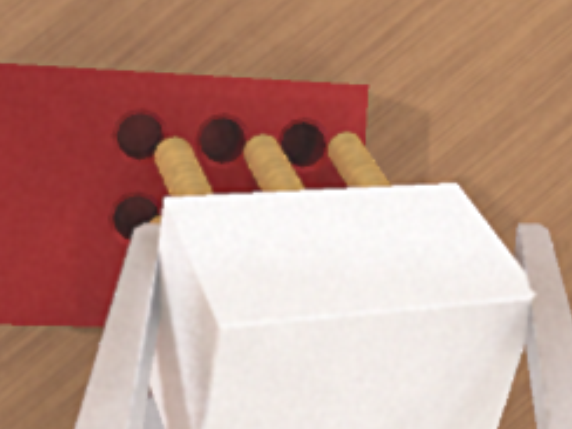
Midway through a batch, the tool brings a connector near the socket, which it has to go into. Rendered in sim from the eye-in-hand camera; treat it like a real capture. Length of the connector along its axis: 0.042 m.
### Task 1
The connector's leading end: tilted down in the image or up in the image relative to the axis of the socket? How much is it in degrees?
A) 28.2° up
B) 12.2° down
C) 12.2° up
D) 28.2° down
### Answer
A
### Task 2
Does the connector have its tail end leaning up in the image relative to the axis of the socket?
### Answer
No
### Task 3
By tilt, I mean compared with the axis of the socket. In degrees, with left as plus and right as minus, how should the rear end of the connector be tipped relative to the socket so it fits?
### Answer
+11.0°
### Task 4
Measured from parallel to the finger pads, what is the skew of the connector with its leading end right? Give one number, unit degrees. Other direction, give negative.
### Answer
-20.8
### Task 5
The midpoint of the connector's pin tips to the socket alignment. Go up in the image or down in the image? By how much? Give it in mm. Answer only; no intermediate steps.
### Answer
0 mm
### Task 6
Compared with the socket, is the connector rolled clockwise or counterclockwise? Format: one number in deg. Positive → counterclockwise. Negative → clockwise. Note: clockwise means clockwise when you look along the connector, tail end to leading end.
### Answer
0.9
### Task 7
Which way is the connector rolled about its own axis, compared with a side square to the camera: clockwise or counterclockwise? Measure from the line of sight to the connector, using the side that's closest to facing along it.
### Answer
Clockwise
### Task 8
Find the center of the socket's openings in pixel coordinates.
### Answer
(221, 181)
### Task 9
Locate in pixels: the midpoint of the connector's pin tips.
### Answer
(254, 187)
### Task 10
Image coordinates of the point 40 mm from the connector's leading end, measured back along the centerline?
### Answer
(359, 384)
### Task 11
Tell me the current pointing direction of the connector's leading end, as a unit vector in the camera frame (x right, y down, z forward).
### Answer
[-0.35, -0.55, 0.76]
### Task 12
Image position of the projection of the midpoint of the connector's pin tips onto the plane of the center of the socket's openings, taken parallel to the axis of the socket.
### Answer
(243, 178)
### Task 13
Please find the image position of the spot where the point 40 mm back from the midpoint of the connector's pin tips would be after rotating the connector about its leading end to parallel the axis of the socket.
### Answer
(298, 223)
